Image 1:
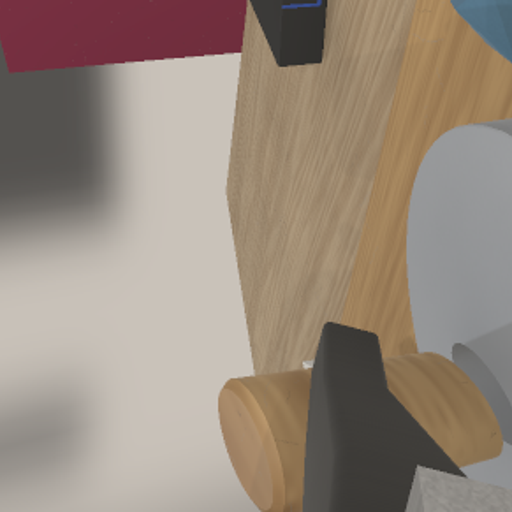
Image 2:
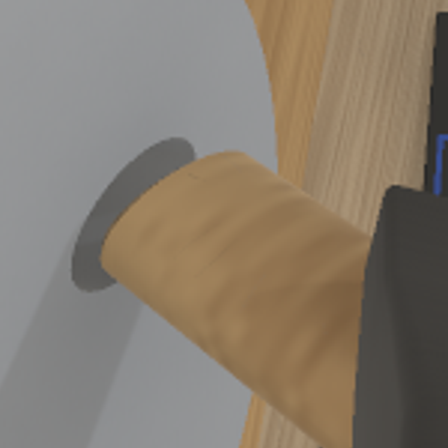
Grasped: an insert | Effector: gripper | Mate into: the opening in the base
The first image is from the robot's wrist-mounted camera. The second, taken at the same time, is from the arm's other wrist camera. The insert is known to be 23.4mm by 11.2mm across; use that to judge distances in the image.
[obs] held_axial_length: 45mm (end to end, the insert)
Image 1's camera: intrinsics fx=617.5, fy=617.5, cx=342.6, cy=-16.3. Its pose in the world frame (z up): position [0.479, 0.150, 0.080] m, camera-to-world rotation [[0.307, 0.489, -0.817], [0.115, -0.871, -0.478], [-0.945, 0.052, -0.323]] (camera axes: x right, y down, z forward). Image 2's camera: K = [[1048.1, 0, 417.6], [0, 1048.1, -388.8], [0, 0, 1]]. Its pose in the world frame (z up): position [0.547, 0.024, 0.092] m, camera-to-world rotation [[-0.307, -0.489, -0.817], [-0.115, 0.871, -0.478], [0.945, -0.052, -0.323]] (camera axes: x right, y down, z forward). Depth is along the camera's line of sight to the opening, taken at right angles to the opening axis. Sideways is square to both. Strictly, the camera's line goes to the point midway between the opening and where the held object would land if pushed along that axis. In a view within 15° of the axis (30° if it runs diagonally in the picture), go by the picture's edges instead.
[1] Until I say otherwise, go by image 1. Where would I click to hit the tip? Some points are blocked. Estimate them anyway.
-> (461, 400)
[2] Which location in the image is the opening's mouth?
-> (482, 390)
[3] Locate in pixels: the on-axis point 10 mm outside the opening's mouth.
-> (435, 404)
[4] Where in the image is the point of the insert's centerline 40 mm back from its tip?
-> (272, 438)
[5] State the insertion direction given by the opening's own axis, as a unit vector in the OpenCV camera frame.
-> [0.94, -0.05, 0.32]
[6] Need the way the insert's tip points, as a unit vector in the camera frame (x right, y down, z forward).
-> [0.82, 0.21, 0.53]
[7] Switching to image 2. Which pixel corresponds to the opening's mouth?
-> (139, 209)
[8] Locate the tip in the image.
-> (175, 204)
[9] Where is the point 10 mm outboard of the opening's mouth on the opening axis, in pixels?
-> (218, 221)
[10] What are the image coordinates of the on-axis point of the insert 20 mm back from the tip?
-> (315, 306)
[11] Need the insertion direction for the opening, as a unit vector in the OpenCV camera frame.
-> [-0.94, 0.05, 0.32]
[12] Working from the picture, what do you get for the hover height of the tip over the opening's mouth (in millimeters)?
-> 4 mm
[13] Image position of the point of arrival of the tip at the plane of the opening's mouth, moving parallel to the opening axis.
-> (140, 199)
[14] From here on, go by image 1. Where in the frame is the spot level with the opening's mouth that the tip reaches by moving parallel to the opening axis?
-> (481, 394)
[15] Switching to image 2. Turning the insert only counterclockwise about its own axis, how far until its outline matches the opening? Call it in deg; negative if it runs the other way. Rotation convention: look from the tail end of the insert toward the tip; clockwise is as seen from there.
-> 5
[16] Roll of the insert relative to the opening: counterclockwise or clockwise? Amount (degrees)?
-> clockwise, 5°
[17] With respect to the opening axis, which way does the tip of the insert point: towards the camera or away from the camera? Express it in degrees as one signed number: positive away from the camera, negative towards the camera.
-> 4
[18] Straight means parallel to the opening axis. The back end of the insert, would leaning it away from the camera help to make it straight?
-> Yes
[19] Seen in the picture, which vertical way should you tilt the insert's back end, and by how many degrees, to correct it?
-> Up, 20°
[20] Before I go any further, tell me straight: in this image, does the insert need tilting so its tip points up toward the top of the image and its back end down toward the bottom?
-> No
